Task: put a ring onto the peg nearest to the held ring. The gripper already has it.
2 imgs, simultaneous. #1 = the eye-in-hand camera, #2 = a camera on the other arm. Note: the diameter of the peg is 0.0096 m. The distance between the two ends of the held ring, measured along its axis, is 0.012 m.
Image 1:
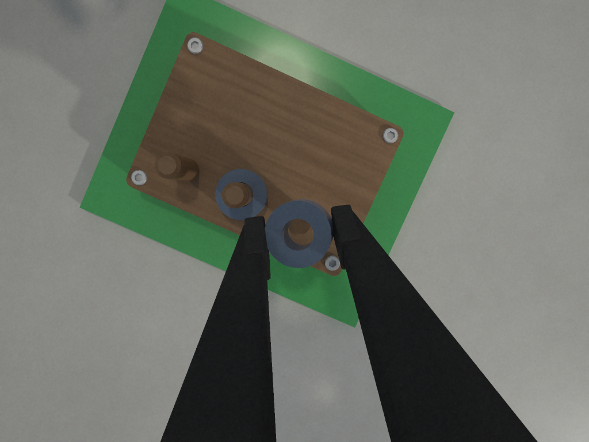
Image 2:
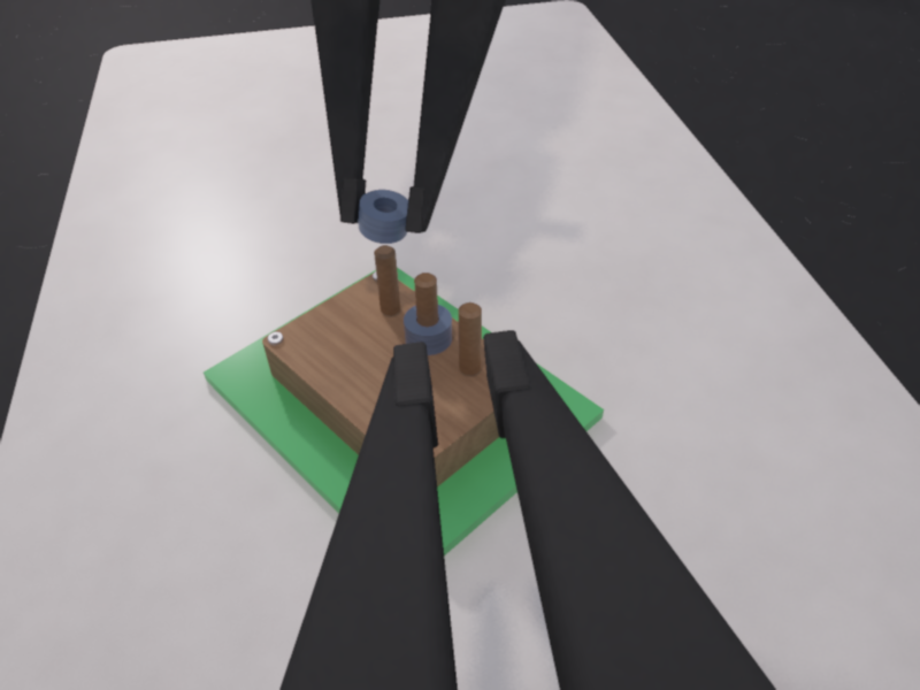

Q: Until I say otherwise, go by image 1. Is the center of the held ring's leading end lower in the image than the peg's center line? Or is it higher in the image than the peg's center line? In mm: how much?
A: lower, 1 mm
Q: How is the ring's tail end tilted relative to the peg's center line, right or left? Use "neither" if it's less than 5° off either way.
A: left
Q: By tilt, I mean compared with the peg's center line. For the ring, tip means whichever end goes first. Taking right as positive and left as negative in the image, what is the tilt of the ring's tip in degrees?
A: 10°
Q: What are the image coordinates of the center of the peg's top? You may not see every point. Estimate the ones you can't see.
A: x=301, y=224
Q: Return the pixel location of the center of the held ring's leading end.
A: x=302, y=230
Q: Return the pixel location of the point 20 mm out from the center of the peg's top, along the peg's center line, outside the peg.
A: x=303, y=229
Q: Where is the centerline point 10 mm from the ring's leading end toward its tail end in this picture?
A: x=298, y=233
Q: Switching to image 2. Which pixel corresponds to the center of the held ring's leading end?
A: x=383, y=228
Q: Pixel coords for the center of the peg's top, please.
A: x=384, y=249
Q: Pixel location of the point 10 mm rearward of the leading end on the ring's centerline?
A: x=385, y=209
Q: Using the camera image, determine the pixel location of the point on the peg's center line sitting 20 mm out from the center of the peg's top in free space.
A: x=380, y=211
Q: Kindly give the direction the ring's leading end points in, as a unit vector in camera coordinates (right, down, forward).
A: [-0.15, 0.66, 0.74]
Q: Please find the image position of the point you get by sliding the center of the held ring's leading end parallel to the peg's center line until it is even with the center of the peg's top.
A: x=385, y=248
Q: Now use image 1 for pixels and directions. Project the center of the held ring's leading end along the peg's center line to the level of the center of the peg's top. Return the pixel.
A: x=301, y=227
